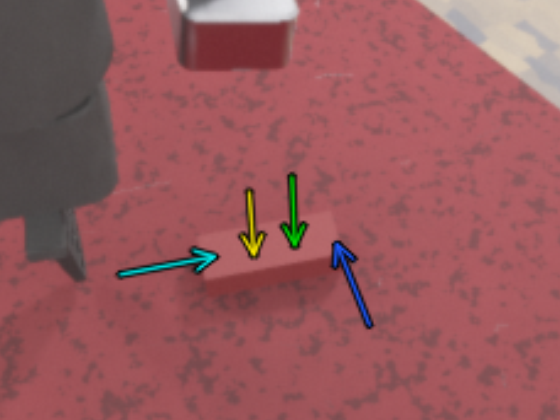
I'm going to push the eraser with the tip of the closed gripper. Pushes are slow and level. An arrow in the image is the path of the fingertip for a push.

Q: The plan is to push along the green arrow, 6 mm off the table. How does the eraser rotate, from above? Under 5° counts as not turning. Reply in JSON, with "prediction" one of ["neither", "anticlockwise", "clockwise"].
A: {"prediction": "clockwise"}
